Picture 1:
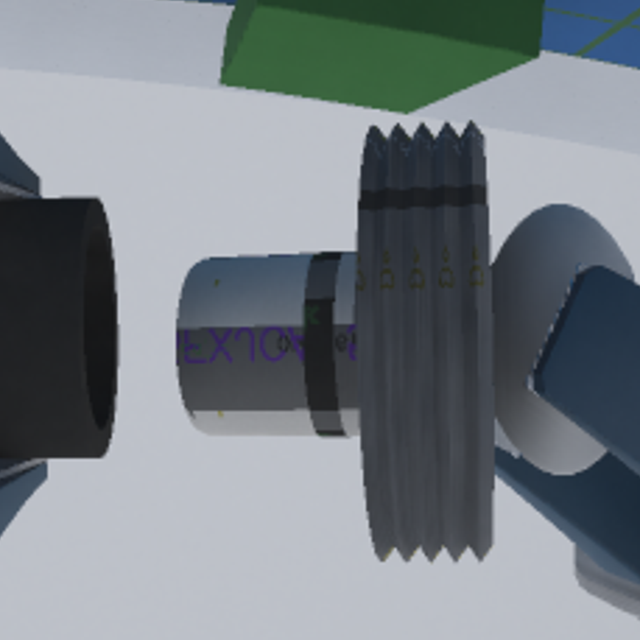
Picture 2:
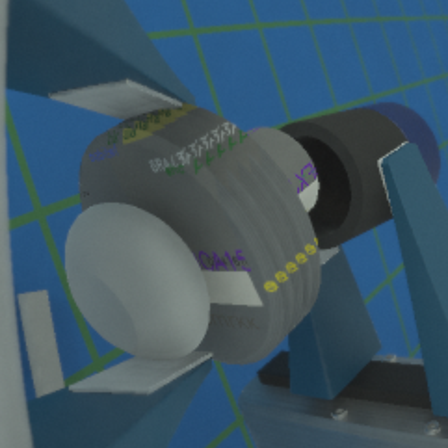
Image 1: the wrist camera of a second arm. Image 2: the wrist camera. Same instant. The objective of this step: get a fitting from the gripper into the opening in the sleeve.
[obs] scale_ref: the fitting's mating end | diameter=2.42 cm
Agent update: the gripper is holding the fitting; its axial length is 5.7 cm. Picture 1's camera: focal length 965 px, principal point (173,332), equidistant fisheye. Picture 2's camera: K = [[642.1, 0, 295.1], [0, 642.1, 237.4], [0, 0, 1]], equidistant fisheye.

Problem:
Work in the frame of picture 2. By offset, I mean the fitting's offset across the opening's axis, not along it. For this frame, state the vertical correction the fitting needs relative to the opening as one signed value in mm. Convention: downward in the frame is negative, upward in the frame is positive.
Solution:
-6 mm

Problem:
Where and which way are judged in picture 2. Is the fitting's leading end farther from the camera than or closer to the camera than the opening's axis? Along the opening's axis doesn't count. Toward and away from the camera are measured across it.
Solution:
closer

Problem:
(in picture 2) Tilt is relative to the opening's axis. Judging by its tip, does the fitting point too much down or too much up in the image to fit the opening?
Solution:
up

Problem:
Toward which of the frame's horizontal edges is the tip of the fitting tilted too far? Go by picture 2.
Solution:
Toward the top edge
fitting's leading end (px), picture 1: (203,347)
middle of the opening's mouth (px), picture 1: (100,327)
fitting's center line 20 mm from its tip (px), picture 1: (349,344)
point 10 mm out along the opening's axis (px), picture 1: (177,325)
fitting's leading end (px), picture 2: (277,171)
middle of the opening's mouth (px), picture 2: (308,186)
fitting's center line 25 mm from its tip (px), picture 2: (209,224)
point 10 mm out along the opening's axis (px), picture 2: (282,196)
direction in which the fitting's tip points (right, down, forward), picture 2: [0.56, -0.52, 0.64]
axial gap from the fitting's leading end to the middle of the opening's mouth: 13 mm
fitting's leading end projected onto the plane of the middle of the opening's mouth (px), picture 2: (311,160)
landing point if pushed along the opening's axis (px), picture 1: (108,348)
